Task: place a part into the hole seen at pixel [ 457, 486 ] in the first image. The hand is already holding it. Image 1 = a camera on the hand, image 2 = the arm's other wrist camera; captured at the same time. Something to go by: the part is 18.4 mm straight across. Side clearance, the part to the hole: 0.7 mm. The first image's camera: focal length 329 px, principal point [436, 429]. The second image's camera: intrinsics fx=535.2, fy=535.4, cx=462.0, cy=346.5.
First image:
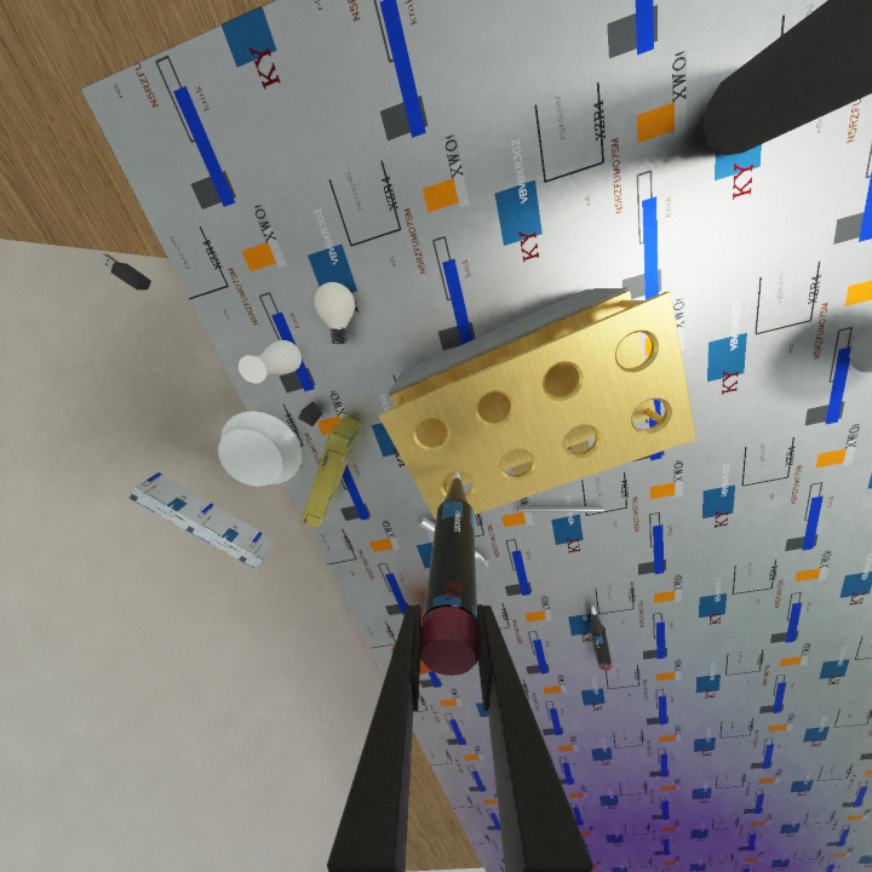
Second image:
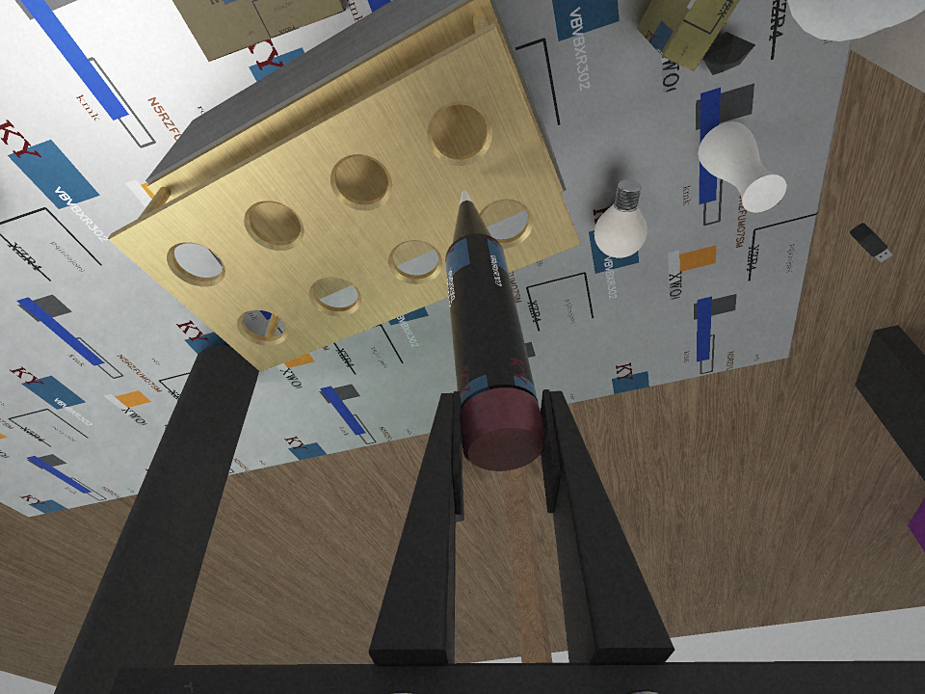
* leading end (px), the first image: [457, 473]
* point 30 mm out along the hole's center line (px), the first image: [458, 514]
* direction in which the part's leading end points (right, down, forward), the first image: [0.08, -0.38, 0.92]
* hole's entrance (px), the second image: [459, 135]
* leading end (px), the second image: [464, 193]
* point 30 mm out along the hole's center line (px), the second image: [462, 176]
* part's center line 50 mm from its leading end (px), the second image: [478, 278]
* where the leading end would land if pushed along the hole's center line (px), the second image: [463, 178]
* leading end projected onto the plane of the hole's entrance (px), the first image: [457, 464]
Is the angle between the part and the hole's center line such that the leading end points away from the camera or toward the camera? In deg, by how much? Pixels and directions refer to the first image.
0 degrees
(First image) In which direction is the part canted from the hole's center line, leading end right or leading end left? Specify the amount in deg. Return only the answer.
right, 2 degrees
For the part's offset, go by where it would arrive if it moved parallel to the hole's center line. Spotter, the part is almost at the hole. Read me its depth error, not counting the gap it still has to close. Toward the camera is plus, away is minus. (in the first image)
+16 mm
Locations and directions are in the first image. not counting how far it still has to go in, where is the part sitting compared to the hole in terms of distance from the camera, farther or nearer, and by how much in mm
nearer, 16 mm
